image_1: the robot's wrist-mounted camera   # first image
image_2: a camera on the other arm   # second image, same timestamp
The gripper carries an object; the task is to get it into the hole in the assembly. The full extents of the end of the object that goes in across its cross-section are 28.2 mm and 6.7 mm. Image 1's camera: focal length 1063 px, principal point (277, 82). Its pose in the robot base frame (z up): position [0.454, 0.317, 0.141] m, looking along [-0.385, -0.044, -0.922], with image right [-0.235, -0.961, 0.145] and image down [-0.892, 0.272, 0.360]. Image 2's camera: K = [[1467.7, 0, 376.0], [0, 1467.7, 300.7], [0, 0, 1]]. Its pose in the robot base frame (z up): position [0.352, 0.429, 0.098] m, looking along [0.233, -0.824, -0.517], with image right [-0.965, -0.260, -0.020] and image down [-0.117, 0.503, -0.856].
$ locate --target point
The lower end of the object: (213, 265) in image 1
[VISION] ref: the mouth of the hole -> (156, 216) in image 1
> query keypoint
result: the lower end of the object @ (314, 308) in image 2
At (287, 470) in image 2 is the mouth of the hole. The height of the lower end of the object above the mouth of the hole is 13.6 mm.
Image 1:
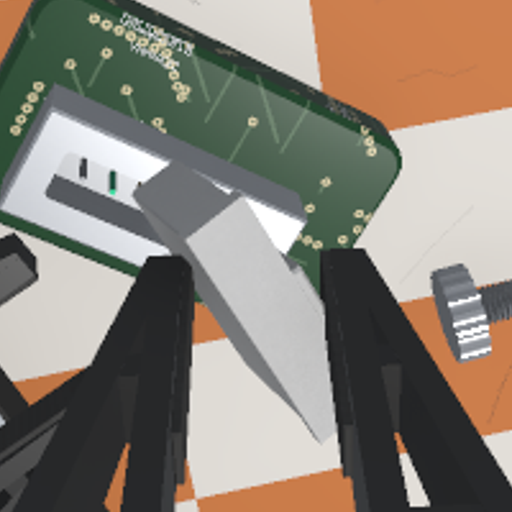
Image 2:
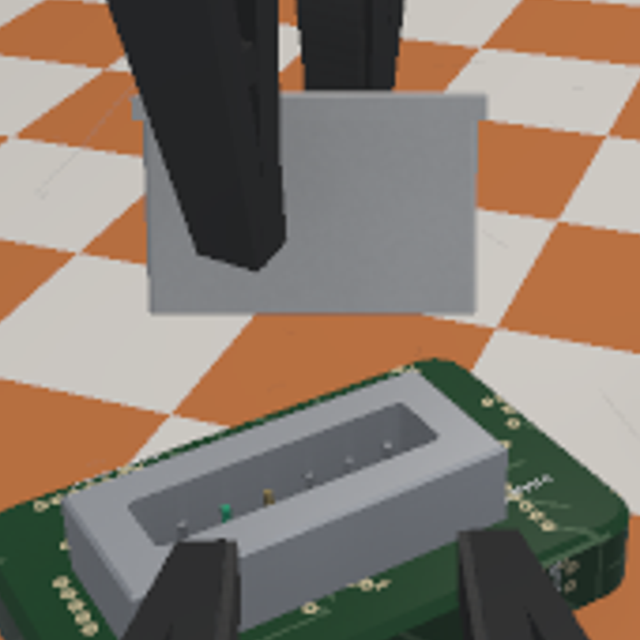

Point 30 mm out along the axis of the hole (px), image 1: (168, 354)
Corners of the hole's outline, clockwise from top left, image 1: (67, 150), (264, 236), (239, 278), (42, 196)
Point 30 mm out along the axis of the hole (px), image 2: (268, 167)
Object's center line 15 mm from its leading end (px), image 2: (311, 137)
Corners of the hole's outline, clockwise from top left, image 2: (124, 504), (401, 401), (442, 438), (157, 549)
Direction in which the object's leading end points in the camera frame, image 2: [0.00, 0.98, 0.19]
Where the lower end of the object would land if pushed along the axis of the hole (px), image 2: (320, 433)
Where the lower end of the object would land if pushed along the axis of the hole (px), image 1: (203, 211)

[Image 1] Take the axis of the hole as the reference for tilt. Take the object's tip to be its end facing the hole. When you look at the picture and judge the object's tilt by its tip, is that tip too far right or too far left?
The tip is too far left.

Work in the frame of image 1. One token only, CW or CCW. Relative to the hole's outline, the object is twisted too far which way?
CW

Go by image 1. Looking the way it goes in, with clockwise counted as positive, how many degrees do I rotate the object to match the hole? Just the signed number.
-32

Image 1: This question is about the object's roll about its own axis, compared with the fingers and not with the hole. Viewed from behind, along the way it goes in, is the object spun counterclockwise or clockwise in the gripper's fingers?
counterclockwise

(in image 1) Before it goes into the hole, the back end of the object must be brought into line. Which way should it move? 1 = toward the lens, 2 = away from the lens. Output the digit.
2

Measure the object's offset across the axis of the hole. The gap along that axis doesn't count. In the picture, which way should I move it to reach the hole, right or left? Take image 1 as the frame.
left

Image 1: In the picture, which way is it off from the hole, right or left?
right
